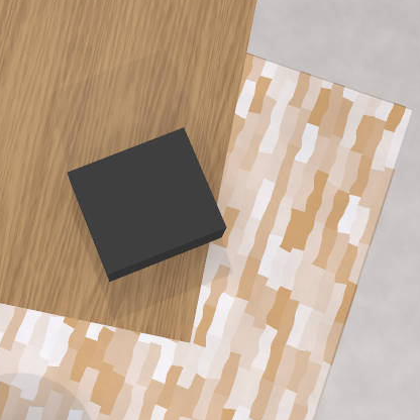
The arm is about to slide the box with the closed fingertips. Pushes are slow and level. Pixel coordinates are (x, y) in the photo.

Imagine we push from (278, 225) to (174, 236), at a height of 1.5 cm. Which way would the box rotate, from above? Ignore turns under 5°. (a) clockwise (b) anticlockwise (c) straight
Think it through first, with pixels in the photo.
In the photo, it goes mostly left.
The center of mass is at (146, 205).
The push's line passes below the center of mass.
Pushing left, below the center of mass, turns it clockwise.
Answer: a
